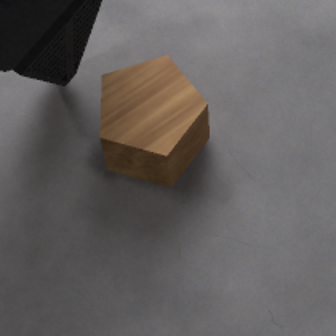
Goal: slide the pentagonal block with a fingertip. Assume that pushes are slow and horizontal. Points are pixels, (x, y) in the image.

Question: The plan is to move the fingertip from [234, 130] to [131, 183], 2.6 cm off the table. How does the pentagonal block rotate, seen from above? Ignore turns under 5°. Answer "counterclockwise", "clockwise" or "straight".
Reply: clockwise
